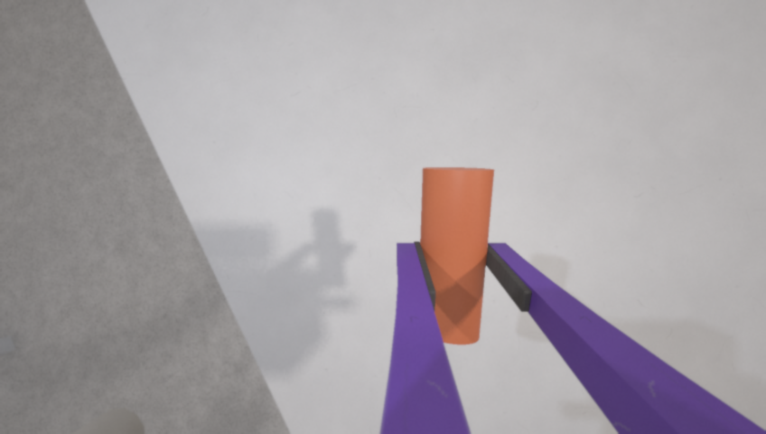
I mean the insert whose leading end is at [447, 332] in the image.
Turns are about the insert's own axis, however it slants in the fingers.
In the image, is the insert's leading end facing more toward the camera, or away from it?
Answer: Away

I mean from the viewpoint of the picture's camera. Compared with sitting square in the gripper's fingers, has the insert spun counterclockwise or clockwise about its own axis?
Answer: Clockwise

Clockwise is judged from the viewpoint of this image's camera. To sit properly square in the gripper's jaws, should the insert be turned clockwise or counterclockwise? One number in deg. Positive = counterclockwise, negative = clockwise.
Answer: 18
